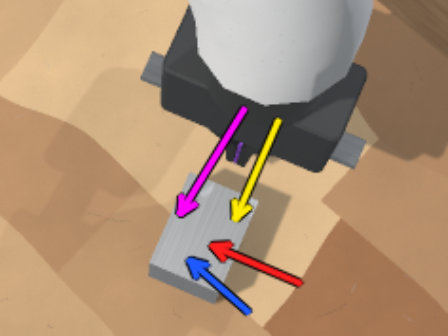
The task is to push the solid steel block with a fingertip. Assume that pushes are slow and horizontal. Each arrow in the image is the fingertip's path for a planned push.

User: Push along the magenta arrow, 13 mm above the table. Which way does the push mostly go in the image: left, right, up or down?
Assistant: down

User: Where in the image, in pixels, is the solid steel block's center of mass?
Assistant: (202, 239)

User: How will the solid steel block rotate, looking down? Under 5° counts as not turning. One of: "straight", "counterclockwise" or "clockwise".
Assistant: counterclockwise
